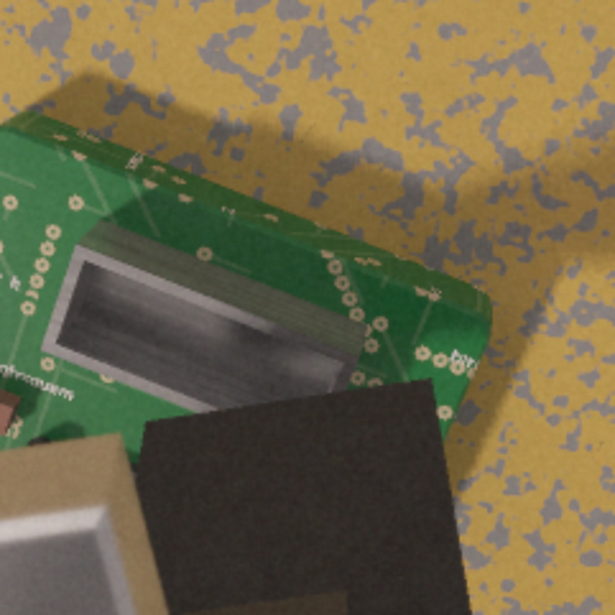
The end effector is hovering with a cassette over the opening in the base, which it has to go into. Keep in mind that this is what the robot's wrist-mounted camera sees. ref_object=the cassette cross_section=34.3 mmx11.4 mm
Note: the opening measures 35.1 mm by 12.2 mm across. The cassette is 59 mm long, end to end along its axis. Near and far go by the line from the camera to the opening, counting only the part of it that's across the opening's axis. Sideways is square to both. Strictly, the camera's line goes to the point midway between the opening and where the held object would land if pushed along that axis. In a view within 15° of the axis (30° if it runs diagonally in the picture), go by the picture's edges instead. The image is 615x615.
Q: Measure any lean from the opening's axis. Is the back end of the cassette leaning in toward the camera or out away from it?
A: away
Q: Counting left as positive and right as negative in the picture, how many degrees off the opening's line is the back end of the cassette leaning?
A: -10°
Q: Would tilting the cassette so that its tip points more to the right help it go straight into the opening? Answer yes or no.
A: yes
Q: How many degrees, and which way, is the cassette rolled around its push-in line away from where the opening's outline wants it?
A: 30° counterclockwise.
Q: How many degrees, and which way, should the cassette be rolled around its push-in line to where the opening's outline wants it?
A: 30° clockwise.
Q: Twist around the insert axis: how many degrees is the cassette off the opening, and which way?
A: 30°, counterclockwise
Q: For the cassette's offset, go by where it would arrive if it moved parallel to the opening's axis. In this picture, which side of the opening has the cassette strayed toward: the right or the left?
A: It has strayed toward the right.
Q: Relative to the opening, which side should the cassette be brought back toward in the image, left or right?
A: Left
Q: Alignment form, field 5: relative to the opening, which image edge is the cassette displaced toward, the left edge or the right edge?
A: Right edge
